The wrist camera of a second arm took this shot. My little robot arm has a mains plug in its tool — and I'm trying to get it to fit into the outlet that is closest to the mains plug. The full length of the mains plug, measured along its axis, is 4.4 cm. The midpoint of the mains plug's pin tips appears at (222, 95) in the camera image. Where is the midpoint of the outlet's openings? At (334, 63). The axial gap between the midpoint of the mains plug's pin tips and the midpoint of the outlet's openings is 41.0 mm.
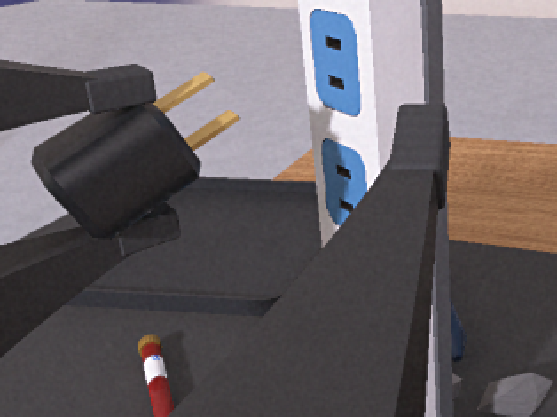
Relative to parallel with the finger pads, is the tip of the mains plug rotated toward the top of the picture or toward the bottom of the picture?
up
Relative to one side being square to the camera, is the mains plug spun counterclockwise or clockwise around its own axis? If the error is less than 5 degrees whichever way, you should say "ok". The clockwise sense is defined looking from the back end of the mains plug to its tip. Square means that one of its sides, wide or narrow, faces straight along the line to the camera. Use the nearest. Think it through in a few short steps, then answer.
Across its tip, its midline runs from (208, 73) to (236, 116)
Square to the camera, that would run from (205, 73) to (239, 117)
So it's rolled about 22° clockwise
Answer: clockwise
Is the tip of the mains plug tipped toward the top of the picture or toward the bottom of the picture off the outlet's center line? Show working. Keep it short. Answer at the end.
Tip at (222, 95)
30 mm back along its center line: (117, 163)
If it were straight, that would be at (98, 121)
The difference has a component of 47.0 px toward the bottom of the picture
At about 4.19 px/mm, that's 47.0 / 4.19 = 11.2 mm
Its back end leans asin(11.2 / 30) = 22° that way, so its tip points toward the top of the picture
Answer: up
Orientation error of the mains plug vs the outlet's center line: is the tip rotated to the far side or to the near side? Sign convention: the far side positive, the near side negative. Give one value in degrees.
-12
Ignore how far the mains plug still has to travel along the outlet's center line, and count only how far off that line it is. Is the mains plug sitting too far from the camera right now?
No
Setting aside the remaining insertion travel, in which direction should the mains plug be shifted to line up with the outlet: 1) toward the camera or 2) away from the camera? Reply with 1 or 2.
2
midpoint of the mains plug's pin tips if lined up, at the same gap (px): (206, 88)
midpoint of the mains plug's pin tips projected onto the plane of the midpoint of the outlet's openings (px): (352, 68)
